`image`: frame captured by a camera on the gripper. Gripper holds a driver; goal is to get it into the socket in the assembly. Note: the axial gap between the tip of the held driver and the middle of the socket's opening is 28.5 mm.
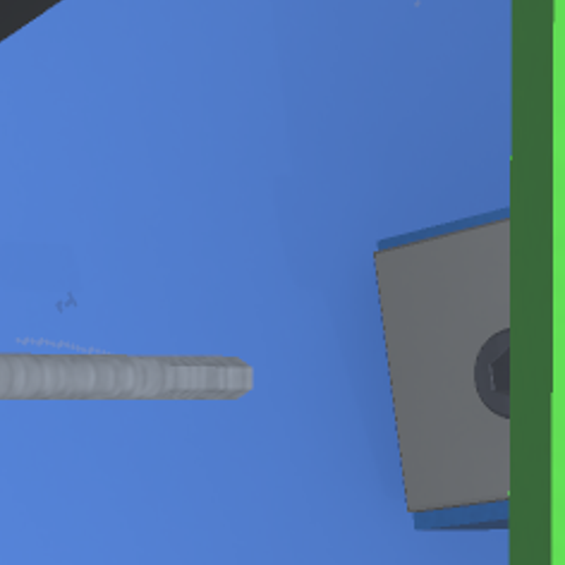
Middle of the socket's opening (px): (511, 373)
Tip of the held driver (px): (238, 377)
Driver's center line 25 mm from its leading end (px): (23, 376)
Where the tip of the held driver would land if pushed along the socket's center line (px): (460, 385)
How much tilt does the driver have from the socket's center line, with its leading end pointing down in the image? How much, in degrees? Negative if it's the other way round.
-1.1
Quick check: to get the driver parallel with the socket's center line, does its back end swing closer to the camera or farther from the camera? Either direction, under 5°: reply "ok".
ok
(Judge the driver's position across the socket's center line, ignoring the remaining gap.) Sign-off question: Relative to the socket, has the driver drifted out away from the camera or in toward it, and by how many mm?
Out away from the camera, 5 mm
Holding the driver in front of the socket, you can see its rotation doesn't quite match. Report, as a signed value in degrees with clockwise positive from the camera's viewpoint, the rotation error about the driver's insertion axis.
+9.9 degrees
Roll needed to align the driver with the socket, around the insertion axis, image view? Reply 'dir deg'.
ccw 9.9
